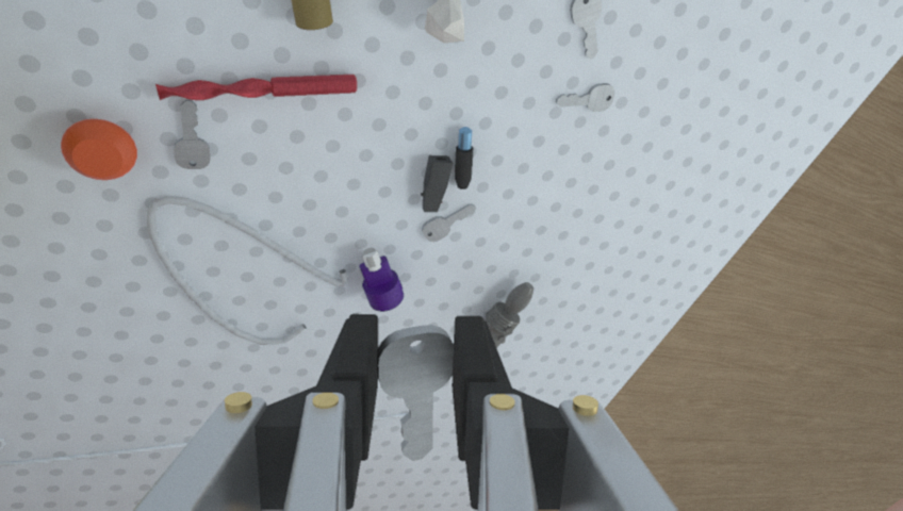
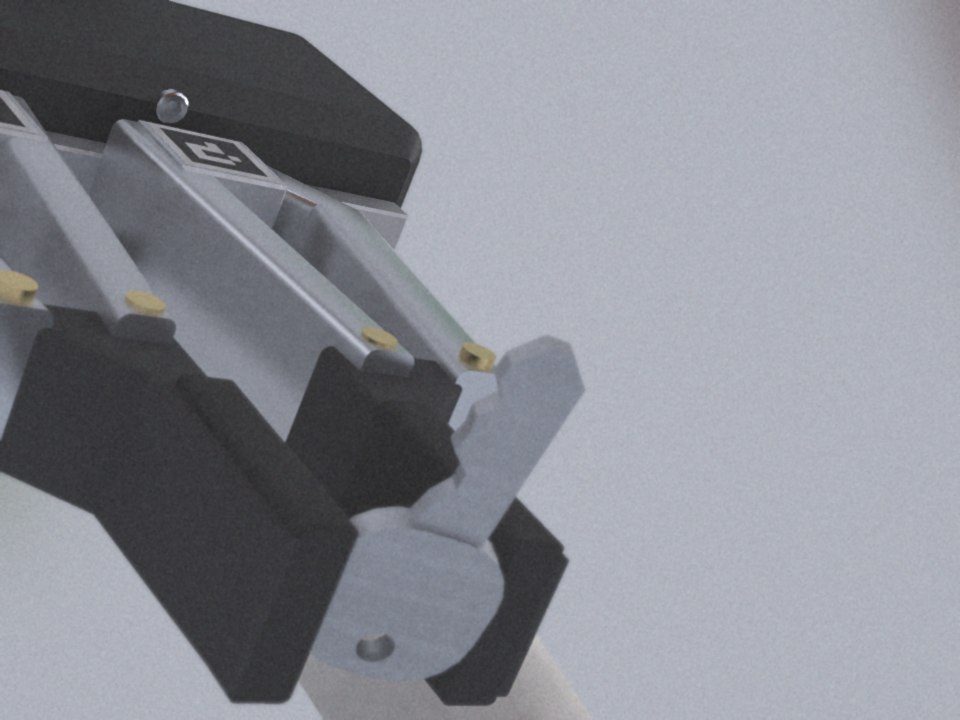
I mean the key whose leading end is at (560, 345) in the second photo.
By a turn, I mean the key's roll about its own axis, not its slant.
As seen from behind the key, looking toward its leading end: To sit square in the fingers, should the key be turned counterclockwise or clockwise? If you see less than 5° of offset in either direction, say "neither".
clockwise
